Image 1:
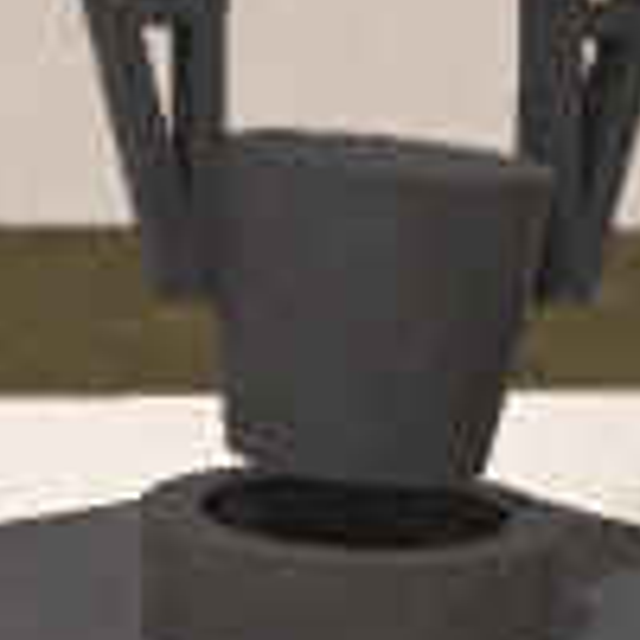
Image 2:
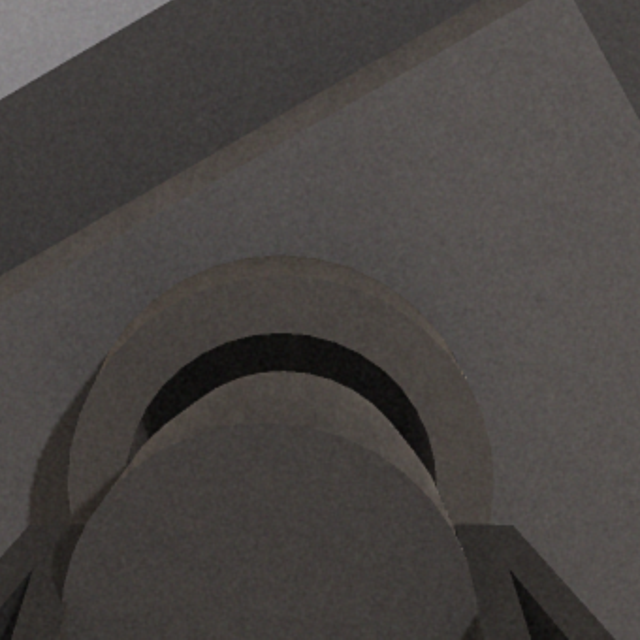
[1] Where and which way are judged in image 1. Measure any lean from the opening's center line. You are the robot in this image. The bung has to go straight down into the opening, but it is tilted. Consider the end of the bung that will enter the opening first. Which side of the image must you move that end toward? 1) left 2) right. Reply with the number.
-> 2
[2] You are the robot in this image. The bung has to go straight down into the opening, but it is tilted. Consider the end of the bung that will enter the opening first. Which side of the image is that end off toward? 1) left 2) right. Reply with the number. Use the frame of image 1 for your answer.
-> 1
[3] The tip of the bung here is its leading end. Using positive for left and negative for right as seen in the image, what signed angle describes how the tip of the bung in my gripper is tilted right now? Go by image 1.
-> 3°
